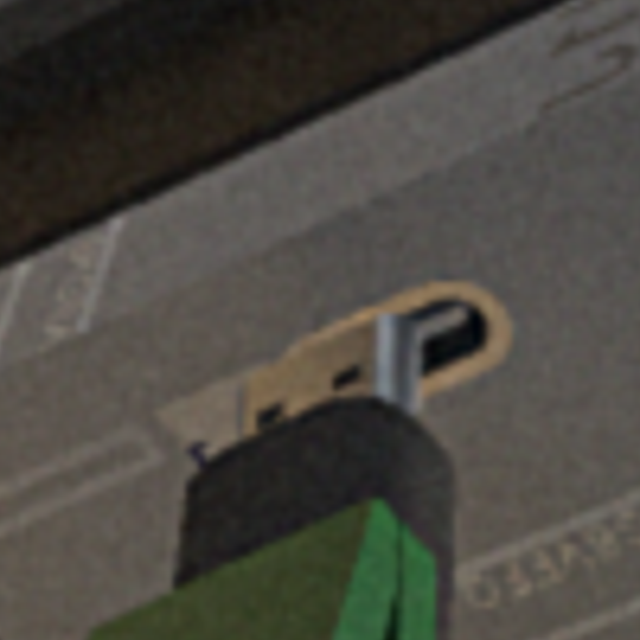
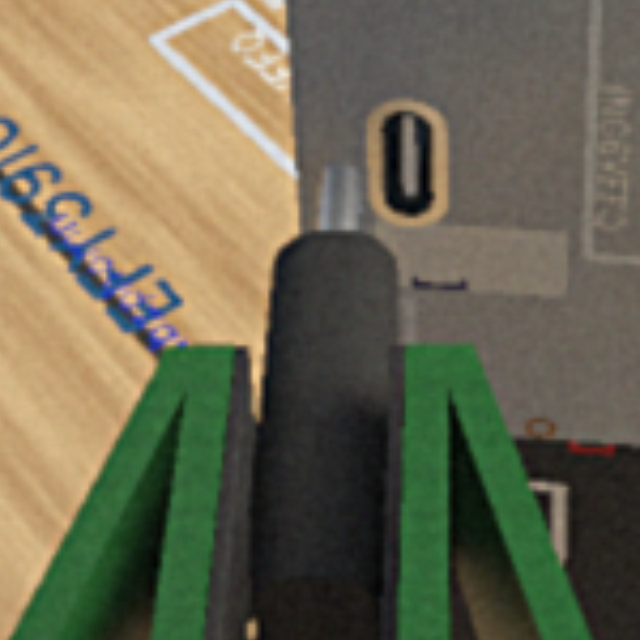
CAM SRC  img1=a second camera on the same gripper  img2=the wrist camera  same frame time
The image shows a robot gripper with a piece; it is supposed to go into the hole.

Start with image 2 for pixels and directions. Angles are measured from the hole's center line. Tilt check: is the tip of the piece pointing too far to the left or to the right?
left
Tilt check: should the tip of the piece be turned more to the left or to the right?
right
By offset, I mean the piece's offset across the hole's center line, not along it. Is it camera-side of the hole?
No.
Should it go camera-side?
Yes.
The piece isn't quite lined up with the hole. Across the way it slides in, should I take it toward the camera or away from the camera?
toward
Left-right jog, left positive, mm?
-3.5 mm
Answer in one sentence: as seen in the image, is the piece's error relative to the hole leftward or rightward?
Its error is leftward.
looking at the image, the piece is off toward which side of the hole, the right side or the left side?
the left side
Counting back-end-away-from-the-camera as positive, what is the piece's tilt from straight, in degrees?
-3 degrees
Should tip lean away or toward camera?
toward
